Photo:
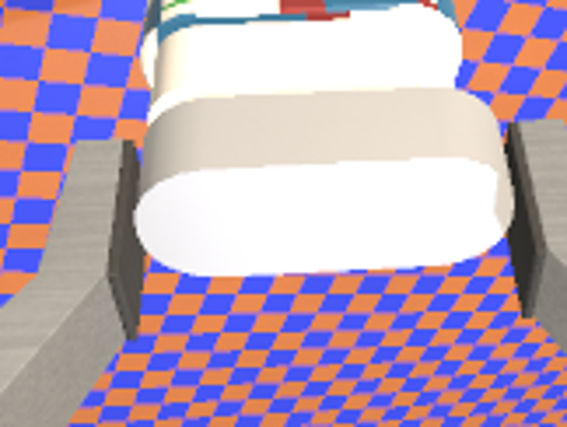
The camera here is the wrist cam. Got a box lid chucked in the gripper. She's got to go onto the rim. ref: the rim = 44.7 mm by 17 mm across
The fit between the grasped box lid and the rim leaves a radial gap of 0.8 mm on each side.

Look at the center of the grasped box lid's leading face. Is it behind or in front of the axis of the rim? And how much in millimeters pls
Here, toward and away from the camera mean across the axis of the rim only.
in front, 1.1 mm
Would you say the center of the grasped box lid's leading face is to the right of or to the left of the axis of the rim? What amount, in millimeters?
right, 2.5 mm
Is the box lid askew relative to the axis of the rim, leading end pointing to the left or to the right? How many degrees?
0 deg
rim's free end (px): (305, 123)
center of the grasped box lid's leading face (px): (323, 146)
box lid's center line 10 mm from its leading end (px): (325, 200)
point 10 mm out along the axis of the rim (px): (306, 175)
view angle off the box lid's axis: 46 deg
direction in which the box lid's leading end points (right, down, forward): [-0.07, -0.71, 0.70]
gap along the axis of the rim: 5.8 mm
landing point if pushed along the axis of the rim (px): (321, 117)
